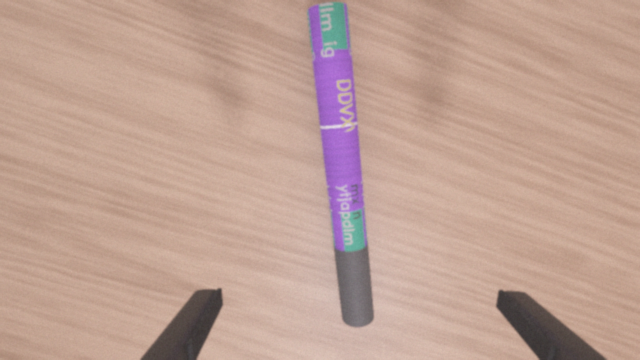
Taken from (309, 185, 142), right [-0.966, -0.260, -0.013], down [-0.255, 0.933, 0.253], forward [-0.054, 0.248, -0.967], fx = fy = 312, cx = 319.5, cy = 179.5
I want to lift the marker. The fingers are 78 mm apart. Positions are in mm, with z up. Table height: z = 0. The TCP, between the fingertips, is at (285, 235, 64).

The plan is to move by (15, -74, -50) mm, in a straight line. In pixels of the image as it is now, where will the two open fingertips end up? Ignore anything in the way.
(262, 42) and (467, 41)

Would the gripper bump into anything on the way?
No

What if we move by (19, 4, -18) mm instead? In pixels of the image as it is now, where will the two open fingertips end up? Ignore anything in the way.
(183, 259) and (411, 260)

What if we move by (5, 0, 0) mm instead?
(205, 291) and (479, 293)
